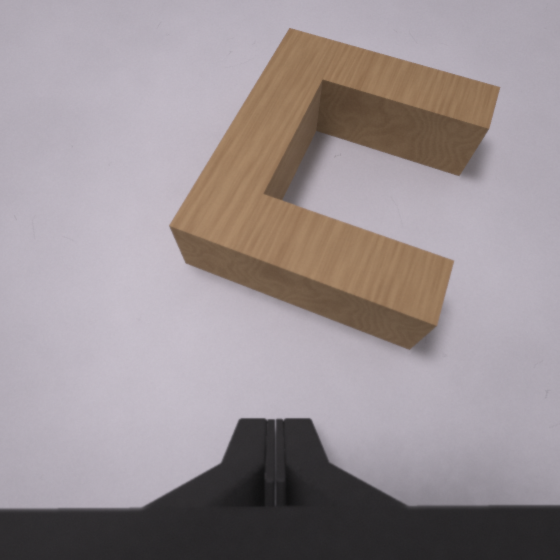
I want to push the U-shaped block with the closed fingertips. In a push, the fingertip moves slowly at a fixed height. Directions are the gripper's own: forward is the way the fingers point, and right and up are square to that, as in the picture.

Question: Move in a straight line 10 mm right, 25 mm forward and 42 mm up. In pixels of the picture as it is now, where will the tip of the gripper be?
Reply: (308, 260)

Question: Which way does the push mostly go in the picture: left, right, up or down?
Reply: up

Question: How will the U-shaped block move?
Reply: It slides along with almost no turn.
